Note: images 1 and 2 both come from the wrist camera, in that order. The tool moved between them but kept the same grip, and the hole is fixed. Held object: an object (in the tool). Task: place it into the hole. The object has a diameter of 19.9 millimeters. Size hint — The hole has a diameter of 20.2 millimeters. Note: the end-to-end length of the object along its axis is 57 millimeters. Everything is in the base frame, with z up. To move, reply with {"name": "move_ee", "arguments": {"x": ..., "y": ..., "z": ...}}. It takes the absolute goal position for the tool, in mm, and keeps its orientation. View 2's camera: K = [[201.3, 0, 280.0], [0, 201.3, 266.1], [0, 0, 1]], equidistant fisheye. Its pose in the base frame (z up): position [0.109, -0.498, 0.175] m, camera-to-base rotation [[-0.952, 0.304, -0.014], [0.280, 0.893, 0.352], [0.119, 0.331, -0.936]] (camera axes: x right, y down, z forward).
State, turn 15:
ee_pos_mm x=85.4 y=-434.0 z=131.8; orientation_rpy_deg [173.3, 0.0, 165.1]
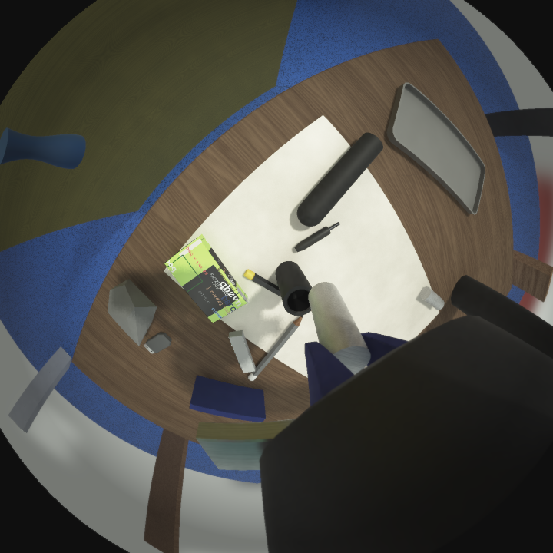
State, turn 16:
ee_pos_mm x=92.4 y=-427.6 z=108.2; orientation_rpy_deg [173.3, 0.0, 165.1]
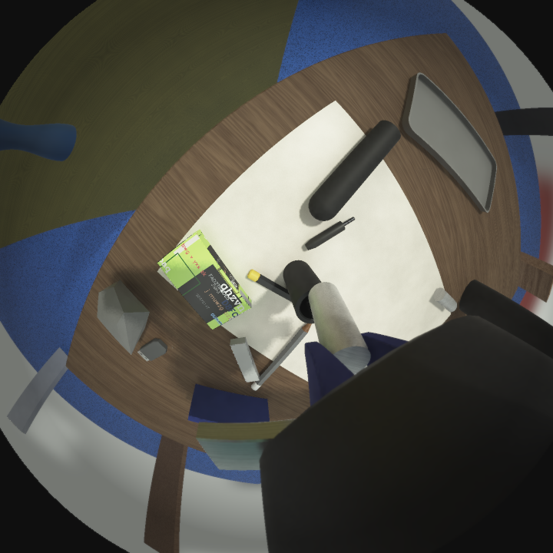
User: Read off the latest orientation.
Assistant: [173.3, 0.0, 165.1]
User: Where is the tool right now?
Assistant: x=92.4 y=-427.6 z=108.2
